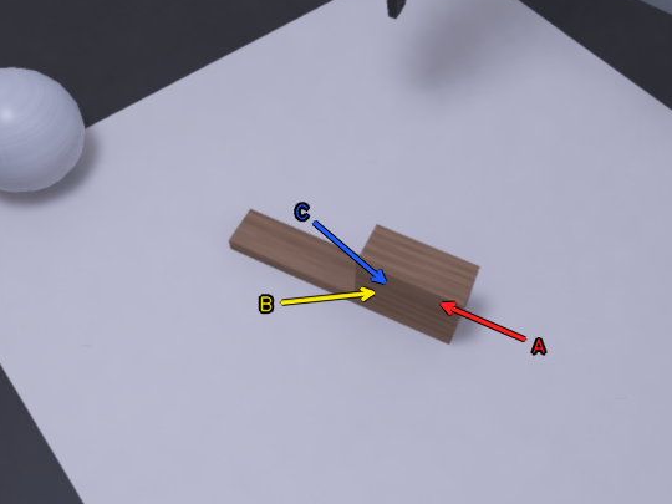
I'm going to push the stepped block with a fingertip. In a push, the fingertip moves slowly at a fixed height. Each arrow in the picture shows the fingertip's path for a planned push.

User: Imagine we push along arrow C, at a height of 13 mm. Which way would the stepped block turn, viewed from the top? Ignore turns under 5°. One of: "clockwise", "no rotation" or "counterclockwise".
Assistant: no rotation
